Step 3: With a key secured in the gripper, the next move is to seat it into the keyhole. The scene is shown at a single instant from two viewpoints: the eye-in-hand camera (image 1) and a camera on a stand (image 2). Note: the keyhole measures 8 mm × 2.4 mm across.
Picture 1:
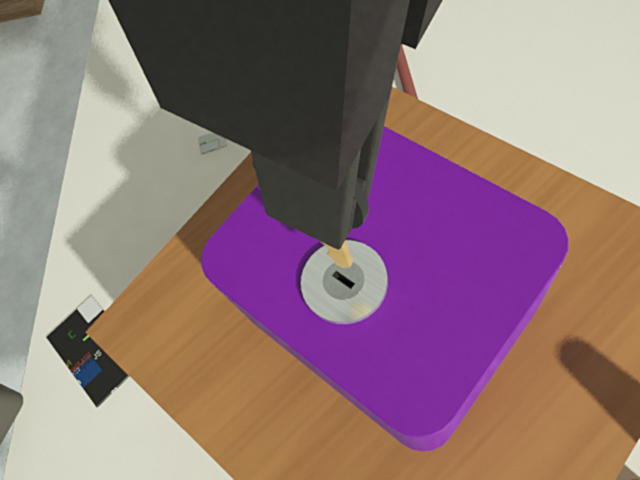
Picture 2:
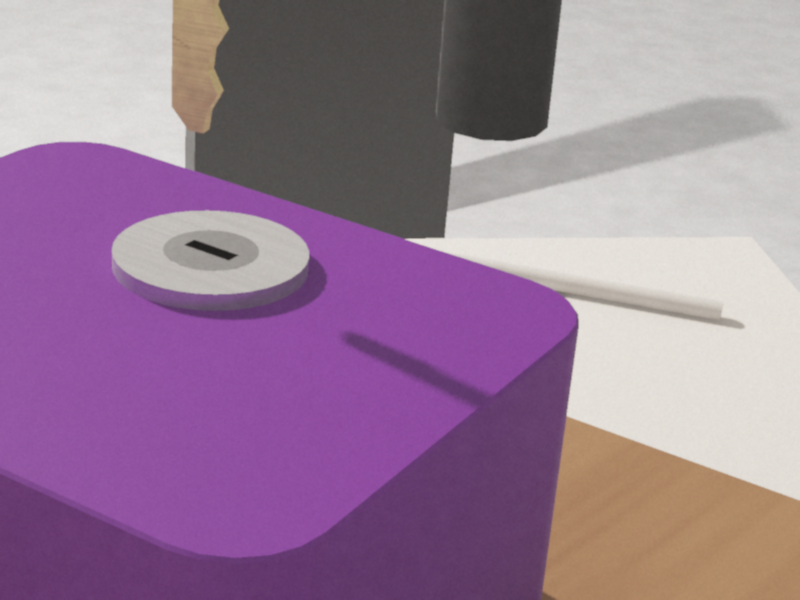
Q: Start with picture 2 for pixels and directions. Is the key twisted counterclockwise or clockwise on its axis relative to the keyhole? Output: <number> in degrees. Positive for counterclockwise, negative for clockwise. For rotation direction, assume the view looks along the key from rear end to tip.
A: 11.6

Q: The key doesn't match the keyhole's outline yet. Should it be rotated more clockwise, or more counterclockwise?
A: It should be rotated more clockwise.

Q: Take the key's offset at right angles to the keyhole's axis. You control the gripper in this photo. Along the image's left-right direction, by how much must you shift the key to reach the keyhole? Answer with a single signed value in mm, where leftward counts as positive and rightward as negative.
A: -2 mm

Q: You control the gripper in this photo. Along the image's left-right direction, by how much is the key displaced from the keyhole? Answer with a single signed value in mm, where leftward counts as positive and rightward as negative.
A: +2 mm

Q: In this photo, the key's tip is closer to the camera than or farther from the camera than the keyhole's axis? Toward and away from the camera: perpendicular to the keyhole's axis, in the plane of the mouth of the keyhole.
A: farther

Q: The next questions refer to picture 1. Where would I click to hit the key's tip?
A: (341, 263)

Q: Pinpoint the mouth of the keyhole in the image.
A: (343, 279)

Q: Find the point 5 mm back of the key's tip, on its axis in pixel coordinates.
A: (338, 256)

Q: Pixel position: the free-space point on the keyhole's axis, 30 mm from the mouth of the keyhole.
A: (326, 240)

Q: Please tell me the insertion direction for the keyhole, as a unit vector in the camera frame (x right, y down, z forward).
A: [0.19, 0.42, 0.89]

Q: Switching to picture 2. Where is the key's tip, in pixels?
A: (198, 129)

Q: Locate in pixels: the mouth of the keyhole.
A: (211, 250)

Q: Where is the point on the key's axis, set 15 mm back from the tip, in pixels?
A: (200, 24)

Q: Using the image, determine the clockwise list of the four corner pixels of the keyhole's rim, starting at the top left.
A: (183, 245), (194, 239), (238, 255), (228, 260)

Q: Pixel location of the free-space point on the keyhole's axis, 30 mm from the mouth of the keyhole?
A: (216, 47)

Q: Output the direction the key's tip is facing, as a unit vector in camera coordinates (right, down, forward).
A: [-0.07, 0.89, 0.45]

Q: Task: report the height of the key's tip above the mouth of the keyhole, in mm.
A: 18 mm

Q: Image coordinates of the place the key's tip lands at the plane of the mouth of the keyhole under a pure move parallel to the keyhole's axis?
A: (196, 244)

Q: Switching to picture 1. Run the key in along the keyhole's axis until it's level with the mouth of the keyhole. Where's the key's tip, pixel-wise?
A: (349, 284)

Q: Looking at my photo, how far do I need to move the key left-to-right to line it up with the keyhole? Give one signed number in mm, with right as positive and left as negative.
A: -1 mm

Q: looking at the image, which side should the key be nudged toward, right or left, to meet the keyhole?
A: left
